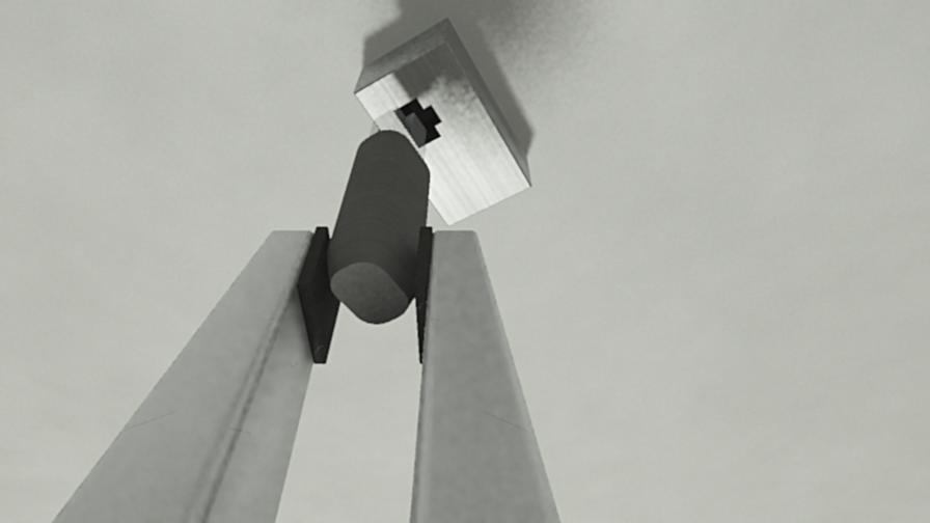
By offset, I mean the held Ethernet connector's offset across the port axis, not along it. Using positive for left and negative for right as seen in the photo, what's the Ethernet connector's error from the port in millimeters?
+3.7 mm
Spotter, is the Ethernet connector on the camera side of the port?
Yes
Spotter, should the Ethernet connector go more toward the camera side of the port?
No
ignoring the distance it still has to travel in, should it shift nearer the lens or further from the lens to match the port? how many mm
further from the lens, 4.0 mm
